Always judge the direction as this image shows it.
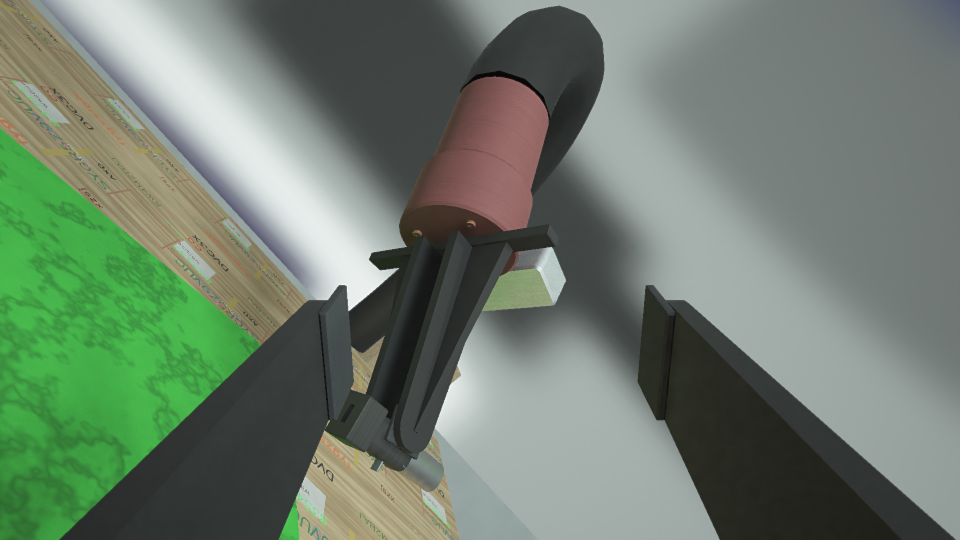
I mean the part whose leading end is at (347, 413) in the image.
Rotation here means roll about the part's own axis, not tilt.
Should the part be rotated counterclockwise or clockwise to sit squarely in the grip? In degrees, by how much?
counterclockwise, 13 degrees
